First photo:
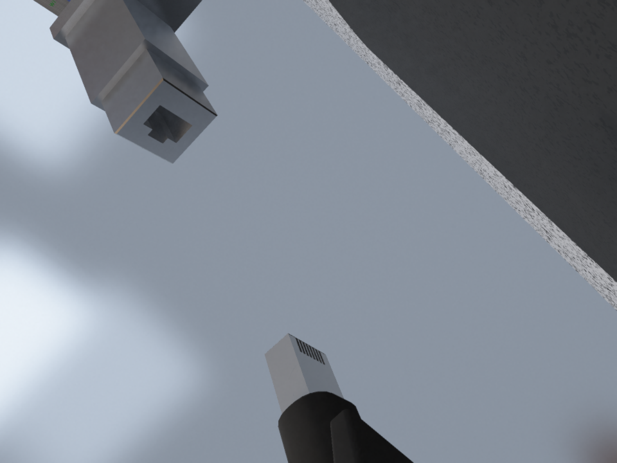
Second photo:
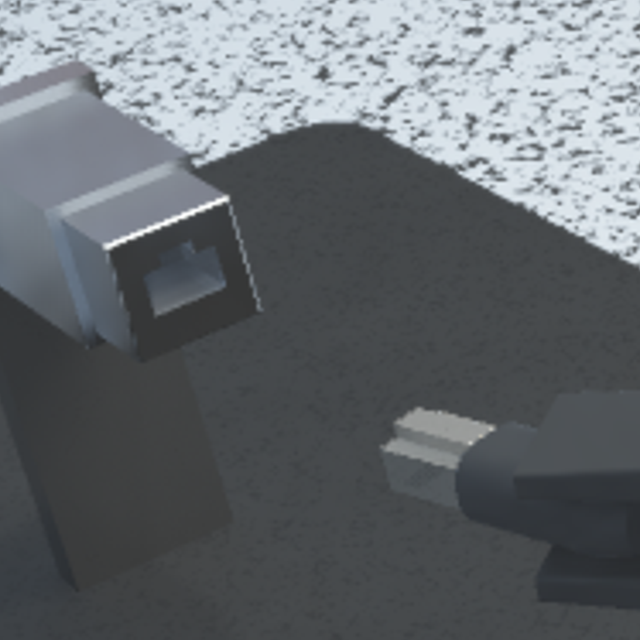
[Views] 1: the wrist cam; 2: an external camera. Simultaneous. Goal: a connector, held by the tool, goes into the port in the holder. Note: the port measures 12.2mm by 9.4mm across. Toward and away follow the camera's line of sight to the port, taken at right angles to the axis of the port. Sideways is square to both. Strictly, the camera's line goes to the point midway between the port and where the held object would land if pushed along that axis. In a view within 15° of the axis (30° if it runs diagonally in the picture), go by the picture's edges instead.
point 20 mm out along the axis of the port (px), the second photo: (243, 319)
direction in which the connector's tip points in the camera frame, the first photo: [-0.28, -0.56, 0.78]
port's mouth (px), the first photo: (168, 124)

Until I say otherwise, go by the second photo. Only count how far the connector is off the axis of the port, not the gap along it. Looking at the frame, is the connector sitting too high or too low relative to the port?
Too low

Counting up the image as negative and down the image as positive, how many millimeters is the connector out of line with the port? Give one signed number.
+2 mm
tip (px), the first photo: (295, 353)
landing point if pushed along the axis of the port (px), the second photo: (167, 287)

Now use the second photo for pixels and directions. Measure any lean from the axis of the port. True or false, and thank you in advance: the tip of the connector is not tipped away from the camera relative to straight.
True

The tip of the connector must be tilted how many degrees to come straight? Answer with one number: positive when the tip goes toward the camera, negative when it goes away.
-11°
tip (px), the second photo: (412, 449)
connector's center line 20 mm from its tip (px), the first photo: (326, 440)
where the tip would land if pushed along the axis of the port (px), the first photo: (176, 129)
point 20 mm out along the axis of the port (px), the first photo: (191, 168)

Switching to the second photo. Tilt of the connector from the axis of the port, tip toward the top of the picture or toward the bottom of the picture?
down

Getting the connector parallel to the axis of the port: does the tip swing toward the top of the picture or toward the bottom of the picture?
up

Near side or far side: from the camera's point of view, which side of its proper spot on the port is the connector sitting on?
Near side

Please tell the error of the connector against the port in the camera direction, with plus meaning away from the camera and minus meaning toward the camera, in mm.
-2 mm
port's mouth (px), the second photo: (185, 280)
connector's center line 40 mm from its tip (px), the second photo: (628, 509)

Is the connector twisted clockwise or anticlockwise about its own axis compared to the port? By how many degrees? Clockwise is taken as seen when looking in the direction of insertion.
clockwise, 1 degree

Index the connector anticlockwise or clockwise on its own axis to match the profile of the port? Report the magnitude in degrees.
anticlockwise, 1 degree
